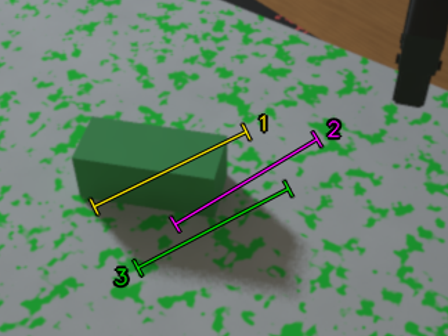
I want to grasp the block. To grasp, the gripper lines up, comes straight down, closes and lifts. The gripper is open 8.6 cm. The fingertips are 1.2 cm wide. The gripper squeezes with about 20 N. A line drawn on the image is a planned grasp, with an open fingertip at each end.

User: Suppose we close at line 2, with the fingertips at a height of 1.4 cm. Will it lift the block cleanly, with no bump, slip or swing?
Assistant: No
